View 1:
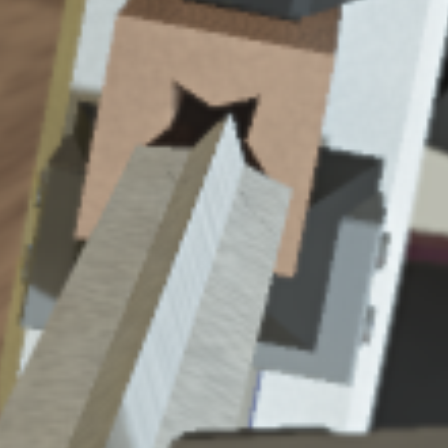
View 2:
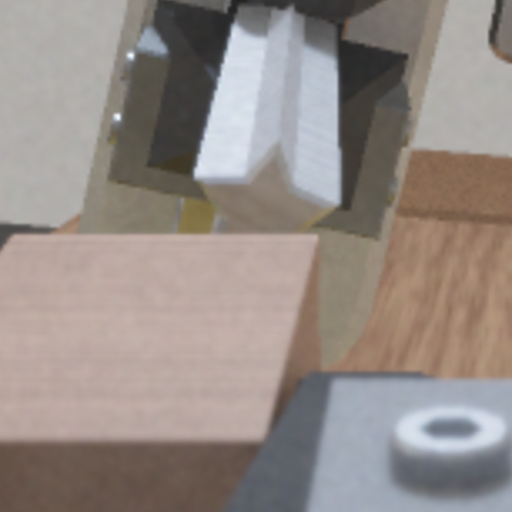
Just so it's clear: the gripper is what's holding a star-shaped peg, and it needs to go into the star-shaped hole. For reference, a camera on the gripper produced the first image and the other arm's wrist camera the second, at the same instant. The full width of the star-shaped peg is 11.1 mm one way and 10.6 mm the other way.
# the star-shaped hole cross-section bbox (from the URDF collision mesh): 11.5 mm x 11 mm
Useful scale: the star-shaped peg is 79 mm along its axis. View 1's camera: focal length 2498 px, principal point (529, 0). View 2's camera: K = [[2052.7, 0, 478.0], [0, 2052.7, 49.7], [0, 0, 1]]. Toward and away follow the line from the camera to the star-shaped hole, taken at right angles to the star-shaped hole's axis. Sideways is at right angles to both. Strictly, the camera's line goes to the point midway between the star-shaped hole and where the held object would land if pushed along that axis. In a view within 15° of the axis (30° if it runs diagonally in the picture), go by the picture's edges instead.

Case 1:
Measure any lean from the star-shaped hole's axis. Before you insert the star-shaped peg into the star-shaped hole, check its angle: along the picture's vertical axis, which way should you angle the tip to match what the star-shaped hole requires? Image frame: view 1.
Down
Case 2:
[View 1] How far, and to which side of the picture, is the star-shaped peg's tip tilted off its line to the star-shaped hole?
2° to the right
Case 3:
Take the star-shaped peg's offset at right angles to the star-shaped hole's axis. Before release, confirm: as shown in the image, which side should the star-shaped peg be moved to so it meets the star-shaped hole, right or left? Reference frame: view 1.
Left
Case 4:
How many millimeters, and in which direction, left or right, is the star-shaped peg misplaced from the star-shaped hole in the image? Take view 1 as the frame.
2.3 mm, right
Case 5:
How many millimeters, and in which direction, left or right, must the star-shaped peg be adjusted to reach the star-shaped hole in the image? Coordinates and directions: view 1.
2.3 mm, left
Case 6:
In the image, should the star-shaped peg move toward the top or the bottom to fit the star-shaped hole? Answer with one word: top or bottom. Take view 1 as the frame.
bottom
